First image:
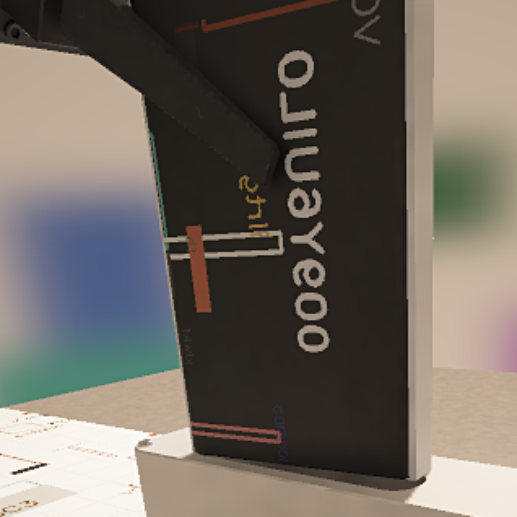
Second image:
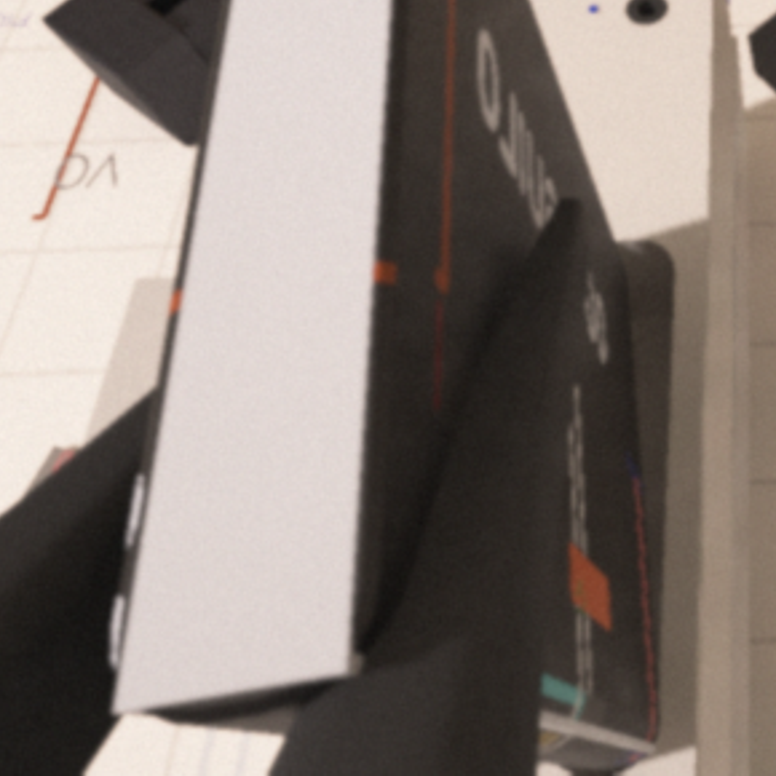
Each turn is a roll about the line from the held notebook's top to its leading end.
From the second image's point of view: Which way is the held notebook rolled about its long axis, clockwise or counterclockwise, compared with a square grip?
Counterclockwise
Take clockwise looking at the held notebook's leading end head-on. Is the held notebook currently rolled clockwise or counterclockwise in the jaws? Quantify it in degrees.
9.2° clockwise
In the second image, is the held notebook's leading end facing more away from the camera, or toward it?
Away
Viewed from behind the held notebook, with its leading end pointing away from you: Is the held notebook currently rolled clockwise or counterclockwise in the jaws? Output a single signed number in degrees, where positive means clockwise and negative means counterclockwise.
-9.2
